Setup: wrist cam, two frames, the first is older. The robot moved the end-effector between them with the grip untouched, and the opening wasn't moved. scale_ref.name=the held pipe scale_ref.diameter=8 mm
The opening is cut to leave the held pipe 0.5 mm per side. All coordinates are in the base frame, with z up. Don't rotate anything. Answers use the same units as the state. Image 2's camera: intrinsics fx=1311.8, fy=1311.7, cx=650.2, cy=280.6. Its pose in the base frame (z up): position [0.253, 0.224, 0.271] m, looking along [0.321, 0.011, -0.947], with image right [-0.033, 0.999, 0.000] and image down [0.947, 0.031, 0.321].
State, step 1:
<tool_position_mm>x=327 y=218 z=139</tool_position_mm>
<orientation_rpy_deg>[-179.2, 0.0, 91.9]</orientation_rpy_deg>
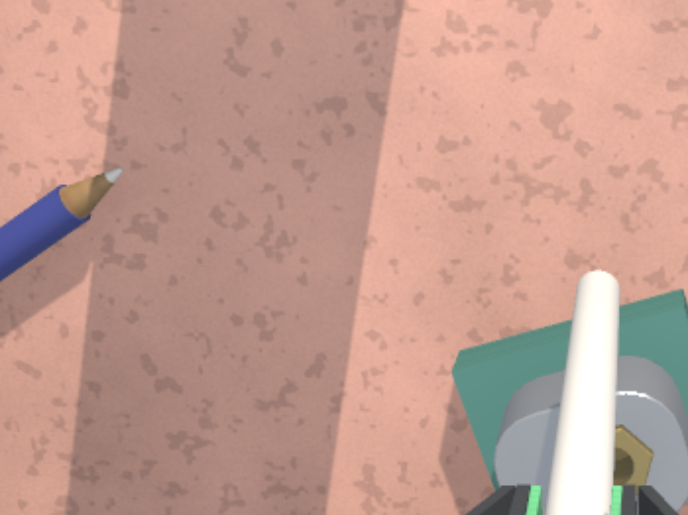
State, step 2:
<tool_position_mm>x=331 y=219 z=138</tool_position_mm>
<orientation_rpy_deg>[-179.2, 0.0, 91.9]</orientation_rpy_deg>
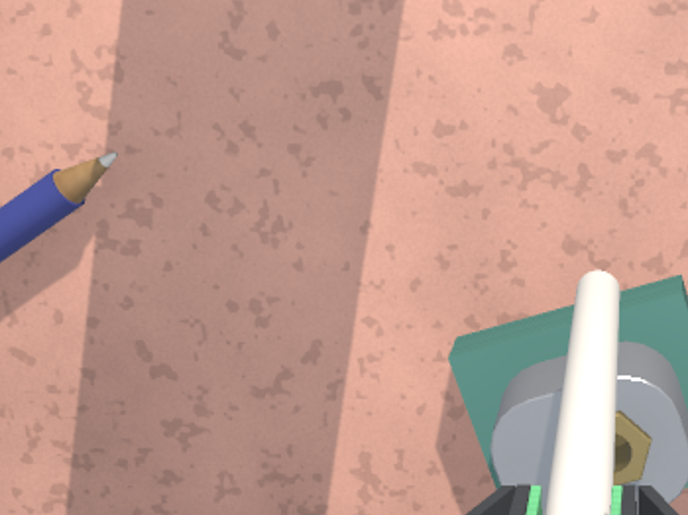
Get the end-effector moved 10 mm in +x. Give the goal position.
x=341 y=219 z=138
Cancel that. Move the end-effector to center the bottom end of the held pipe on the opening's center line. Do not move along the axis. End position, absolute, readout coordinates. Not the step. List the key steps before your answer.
Now at x=331 y=219 z=138
Move by x=38 y=3 z=0
x: 331 + 38 = 369
y: 219 + 3 = 222
z: 138 + 0 = 138
Final answer: x=369 y=222 z=138
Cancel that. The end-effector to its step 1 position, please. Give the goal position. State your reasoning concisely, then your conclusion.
Now at x=331 y=219 z=138
Move by x=-4 y=-1 z=1
x: 331 - 4 = 327
y: 219 - 1 = 218
z: 138 + 1 = 139
Final answer: x=327 y=218 z=139
